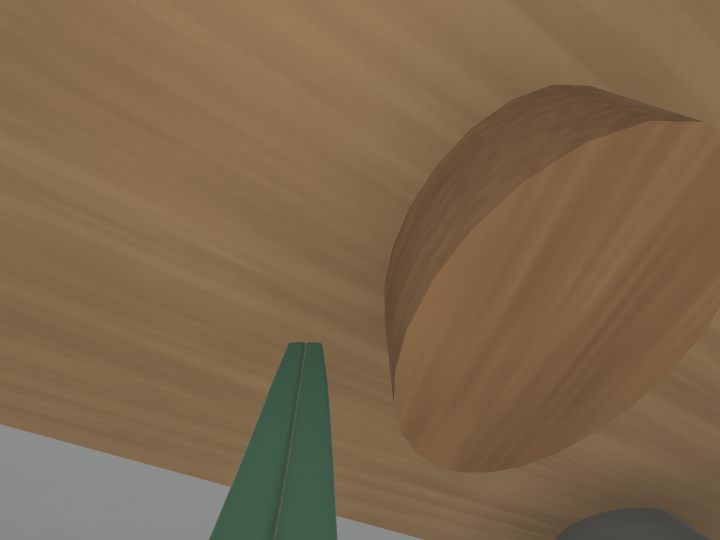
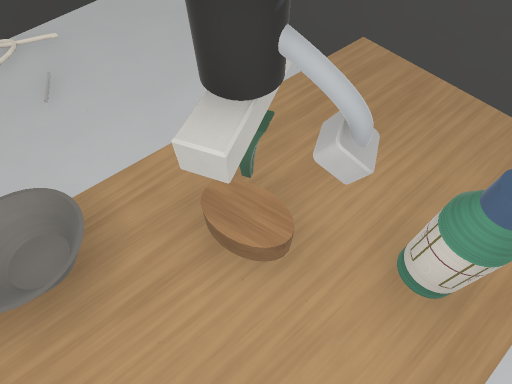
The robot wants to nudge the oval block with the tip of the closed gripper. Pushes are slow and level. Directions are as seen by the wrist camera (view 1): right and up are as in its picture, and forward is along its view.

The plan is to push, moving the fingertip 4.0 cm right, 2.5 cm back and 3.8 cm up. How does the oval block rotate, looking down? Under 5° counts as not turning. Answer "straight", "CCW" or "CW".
CW

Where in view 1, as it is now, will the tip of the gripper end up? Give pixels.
(516, 166)
